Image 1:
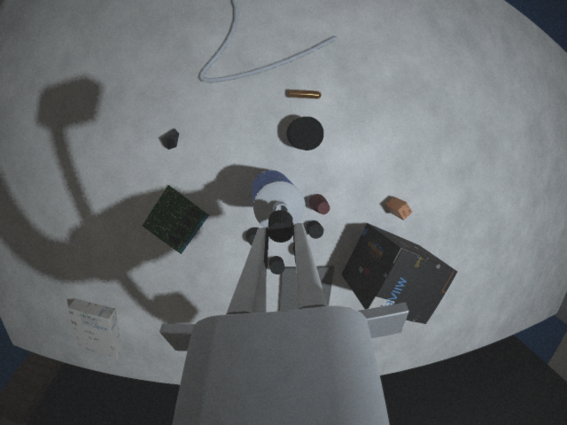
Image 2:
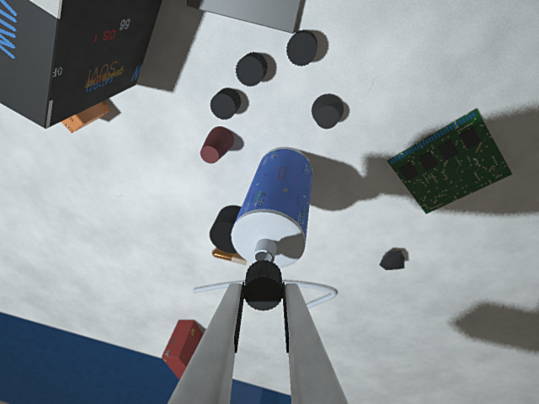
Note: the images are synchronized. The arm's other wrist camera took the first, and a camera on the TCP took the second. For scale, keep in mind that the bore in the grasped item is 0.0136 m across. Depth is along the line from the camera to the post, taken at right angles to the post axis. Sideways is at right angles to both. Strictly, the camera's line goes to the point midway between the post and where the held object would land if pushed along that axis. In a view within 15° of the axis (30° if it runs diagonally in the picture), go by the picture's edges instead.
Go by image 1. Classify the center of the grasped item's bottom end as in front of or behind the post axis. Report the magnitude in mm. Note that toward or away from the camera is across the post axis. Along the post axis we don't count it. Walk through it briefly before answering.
Image 1: leading end at (280, 219), post at (281, 211)
Image 2: leading end at (263, 275), post at (263, 258)
Let g be the gap along the axis, d the offset away from image 1's camera, and s the offset to the right in image 1
s ≈ -3.2 mm
In image 1 it looks 5.5 mm out along the axis: 0.28 g + 0.96 d + 0.03 s = 5.5
In image 2 it looks 8.4 mm out along the axis: 0.73 g - 0.62 d + 0.29 s = 8.4
Solving: g = 14.2 mm, d = 1.7 mm
=> 1.7 mm behind
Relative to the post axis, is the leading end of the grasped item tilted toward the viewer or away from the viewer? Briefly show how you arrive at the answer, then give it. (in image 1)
Leading end at (280, 219)
10 mm back along its center line: (280, 228)
If it were straight, that would be at (282, 224)
The difference has a component of 3.4 px away from the viewer
At about 1.35 px/mm, that's 3.4 / 1.35 = 2.5 mm
Its rear end leans asin(2.5 / 10) = 14° that way, so its leading end points toward the viewer
=> toward
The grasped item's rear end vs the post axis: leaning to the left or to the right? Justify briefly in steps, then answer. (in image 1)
Leading end at (280, 219)
10 mm back along its center line: (280, 228)
If it were straight, that would be at (282, 224)
The difference has a component of 3.2 px to the left
At about 1.43 px/mm, that's 3.2 / 1.43 = 2.2 mm
Its rear end leans asin(2.2 / 10) = 13° that way, so its leading end points to the right
=> left
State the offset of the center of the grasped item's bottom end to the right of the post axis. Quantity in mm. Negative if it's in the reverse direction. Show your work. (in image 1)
Leading end at (280, 219), post at (281, 211)
Gap along the axis ≈ 14.1 mm
Pushed straight on, it lands at (278, 214)
Its miss has a component of 4.1 px to the left
Scale that way ≈ 1.28 px/mm
Offset = 4.1 / 1.28 = 3.2 mm
=> -3.2
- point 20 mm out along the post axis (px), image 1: (284, 218)
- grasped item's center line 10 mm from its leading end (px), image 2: (263, 287)
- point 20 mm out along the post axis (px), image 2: (256, 287)
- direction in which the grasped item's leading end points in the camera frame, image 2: [0.00, -0.31, 0.95]
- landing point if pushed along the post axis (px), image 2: (268, 255)
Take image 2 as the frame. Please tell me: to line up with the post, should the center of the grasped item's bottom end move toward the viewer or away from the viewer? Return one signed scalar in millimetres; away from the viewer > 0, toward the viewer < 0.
2.8
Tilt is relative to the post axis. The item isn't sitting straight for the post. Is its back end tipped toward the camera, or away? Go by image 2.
Toward
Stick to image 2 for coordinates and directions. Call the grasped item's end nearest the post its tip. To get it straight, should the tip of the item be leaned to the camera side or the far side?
Lean it 19° to the camera side.
